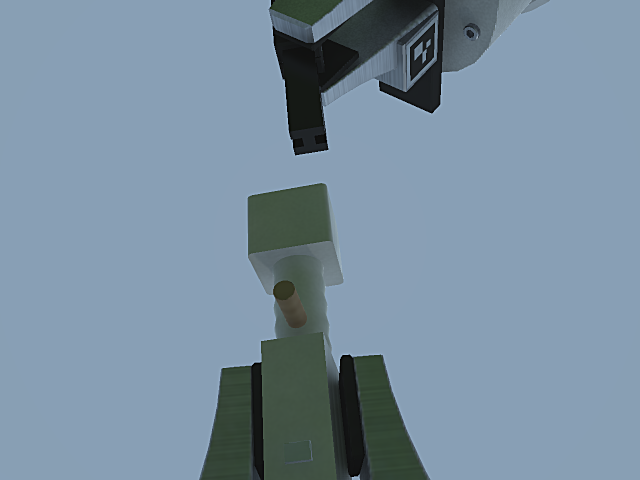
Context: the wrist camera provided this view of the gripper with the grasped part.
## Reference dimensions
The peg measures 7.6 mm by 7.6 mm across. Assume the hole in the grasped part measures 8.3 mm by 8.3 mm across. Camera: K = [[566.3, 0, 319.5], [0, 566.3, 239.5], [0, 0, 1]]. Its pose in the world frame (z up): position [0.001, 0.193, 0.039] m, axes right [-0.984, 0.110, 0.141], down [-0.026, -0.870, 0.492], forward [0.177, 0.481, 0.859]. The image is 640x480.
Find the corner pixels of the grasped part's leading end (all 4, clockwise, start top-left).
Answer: [245, 195], [325, 181], [337, 228], [266, 240]
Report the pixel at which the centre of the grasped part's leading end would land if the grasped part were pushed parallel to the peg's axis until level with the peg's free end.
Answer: [289, 153]
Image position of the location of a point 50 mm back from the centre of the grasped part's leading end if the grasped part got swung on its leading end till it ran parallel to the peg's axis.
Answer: [313, 462]
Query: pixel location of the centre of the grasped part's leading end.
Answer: [294, 212]
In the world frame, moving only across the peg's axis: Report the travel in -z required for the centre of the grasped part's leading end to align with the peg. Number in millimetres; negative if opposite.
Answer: 3.0
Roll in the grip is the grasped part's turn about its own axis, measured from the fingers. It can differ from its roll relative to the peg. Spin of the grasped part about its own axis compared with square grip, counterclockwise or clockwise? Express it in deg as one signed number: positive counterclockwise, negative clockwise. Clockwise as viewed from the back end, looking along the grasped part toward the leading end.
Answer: 10
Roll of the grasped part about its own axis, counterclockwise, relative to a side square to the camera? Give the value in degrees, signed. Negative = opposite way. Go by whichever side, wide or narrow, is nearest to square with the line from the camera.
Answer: 9
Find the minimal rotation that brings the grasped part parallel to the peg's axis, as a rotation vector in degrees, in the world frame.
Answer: [-1, 0, 0]
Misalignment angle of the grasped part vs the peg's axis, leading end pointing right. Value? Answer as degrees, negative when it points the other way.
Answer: 0
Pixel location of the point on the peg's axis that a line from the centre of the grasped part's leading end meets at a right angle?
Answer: [315, 200]
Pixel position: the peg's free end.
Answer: [309, 141]
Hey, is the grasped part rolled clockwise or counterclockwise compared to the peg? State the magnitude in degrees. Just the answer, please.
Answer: counterclockwise, 1 deg
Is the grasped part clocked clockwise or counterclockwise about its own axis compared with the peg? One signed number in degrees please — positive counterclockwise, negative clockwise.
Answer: 1
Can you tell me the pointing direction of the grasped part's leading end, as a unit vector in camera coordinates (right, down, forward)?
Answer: [-0.08, -0.82, 0.57]
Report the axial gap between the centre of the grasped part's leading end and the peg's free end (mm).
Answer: 16.5 mm
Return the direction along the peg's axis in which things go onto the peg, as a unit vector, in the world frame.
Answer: [0.21, 0.98, 0.06]
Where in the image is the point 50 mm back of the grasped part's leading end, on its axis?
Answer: [311, 461]
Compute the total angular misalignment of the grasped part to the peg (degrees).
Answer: 1 deg
